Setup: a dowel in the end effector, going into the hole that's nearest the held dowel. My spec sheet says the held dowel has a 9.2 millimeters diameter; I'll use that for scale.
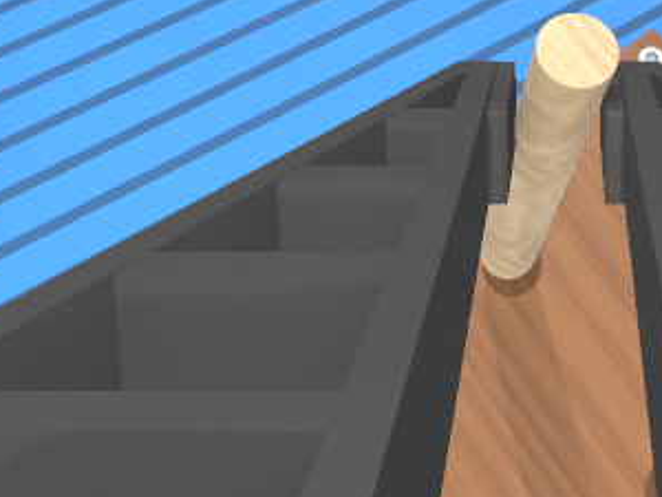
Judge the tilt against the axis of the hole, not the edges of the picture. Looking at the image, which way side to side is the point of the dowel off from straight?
Left
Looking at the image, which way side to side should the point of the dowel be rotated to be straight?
Right
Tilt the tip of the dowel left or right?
Right
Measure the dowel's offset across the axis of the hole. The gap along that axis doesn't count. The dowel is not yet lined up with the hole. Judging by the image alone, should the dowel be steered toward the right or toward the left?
Toward the right
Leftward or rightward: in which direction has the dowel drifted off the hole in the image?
Leftward
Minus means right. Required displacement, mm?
-0.7 mm
